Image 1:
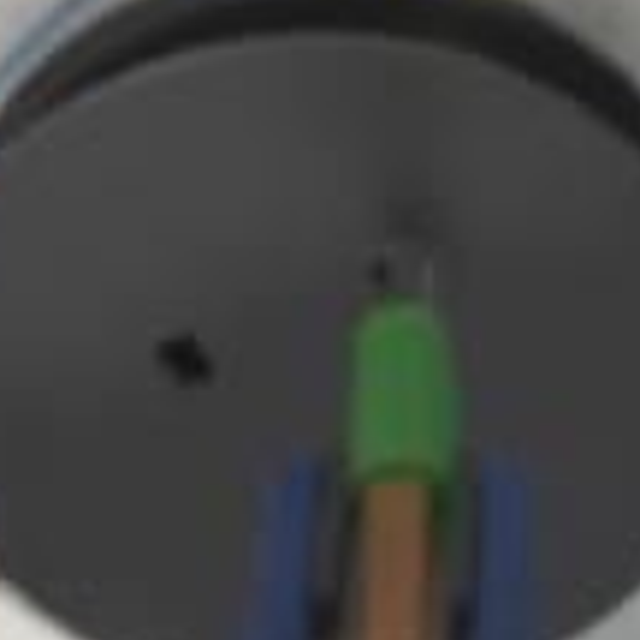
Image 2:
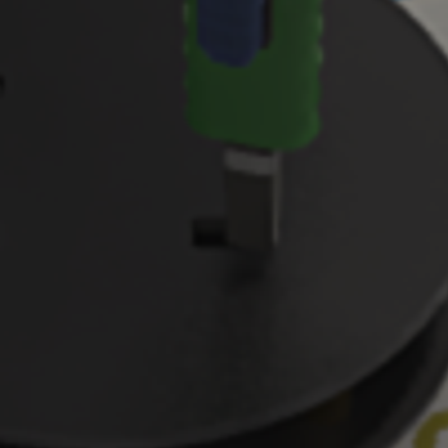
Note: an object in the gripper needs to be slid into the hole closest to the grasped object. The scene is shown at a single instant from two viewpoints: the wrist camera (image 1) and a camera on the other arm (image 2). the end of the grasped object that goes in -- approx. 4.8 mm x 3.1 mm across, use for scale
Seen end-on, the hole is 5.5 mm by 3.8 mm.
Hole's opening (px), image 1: (400, 284)
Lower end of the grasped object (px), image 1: (410, 258)
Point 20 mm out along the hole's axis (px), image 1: (402, 432)
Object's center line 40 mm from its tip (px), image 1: (403, 598)
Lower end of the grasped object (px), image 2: (252, 237)
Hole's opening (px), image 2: (217, 233)
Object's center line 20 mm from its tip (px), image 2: (252, 80)
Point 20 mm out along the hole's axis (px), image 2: (215, 81)
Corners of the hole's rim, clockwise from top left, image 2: (189, 219), (245, 219), (245, 246), (189, 247)
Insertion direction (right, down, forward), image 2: [-0.03, 0.59, 0.80]
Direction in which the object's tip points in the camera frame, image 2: [-0.03, 0.62, 0.79]
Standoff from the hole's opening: 1.9 mm
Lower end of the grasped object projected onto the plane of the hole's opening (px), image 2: (252, 250)
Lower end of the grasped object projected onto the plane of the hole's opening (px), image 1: (410, 246)

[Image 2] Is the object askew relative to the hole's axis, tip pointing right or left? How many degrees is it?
0°

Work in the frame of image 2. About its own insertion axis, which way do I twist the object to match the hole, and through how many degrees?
Counterclockwise, through 15 degrees.

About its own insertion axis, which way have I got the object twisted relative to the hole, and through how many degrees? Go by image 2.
Clockwise, through 15 degrees.

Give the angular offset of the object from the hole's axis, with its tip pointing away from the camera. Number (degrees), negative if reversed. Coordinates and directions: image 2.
-2

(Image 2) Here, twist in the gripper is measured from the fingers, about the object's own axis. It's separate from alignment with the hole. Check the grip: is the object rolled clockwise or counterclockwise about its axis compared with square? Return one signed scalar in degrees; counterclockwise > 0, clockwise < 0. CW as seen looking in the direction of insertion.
+6

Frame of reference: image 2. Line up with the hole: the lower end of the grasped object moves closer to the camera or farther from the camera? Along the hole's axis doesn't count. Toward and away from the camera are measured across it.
Farther

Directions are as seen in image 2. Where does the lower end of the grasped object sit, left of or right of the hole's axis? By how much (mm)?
Right, 3.4 mm

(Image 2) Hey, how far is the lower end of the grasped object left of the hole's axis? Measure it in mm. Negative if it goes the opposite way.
-3.4

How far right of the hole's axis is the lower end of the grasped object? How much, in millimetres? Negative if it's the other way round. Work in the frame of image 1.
+0.9
